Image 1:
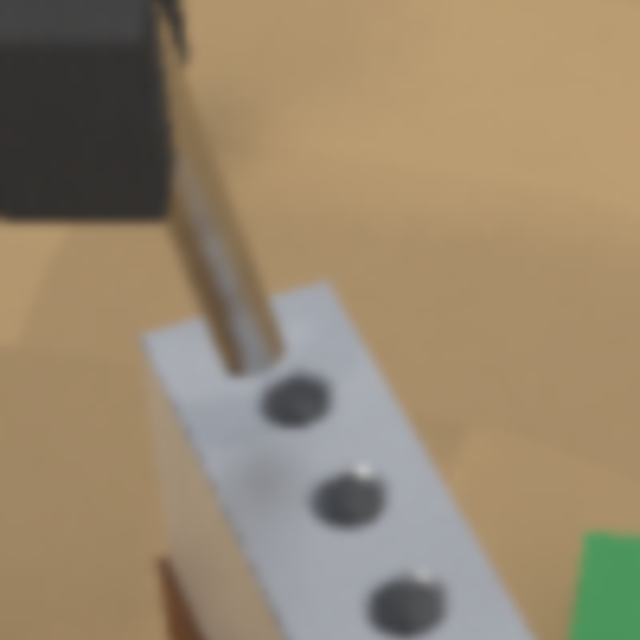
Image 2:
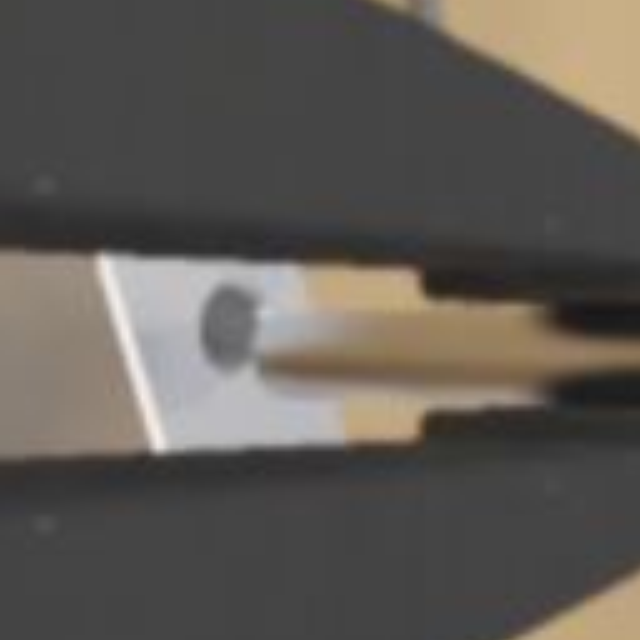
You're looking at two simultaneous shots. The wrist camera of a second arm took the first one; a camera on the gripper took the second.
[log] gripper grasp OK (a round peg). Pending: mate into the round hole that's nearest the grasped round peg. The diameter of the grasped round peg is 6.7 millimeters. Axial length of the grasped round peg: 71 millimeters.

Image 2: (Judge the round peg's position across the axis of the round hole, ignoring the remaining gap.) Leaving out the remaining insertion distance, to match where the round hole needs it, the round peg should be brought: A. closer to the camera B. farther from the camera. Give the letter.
B
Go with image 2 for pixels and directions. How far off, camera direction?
3.5 mm too close to the camera.
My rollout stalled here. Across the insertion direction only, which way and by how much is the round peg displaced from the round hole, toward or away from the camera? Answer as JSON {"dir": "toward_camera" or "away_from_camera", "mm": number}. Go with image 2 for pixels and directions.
{"dir": "toward_camera", "mm": 3.5}
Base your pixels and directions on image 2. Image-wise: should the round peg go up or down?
Up
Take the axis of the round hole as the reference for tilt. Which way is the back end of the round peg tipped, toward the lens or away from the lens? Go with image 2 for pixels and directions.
Toward the lens
